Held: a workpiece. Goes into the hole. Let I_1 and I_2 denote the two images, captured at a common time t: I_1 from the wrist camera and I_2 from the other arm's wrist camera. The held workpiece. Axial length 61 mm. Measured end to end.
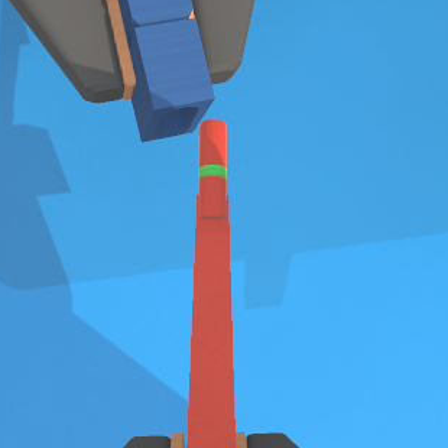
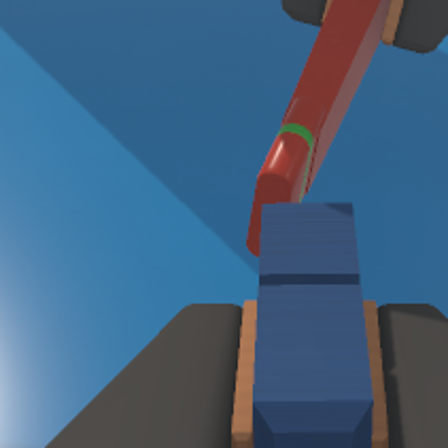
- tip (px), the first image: [212, 136]
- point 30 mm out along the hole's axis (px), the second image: [303, 117]
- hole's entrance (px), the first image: [175, 122]
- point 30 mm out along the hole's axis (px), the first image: [229, 348]

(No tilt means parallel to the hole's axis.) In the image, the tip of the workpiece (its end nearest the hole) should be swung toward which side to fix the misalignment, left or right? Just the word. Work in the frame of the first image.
left

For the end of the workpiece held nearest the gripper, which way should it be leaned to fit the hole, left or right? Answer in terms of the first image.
right
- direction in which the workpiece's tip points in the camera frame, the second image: [-0.25, 0.54, -0.80]
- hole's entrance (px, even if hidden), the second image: [307, 276]
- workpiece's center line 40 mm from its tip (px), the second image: [363, 4]

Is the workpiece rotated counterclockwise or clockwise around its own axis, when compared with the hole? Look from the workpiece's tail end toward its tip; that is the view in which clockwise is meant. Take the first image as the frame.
counterclockwise
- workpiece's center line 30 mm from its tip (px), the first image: [211, 379]

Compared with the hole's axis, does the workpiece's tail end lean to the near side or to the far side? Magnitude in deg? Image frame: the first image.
near side, 12°

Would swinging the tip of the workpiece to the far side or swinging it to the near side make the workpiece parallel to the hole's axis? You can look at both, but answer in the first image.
near side

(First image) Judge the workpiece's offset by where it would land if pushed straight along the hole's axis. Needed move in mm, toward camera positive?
-2.9 mm

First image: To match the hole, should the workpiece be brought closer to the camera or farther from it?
Farther
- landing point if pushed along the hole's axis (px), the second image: [267, 240]
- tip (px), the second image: [268, 217]
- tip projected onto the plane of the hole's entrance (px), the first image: [206, 108]
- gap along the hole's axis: 3.6 mm
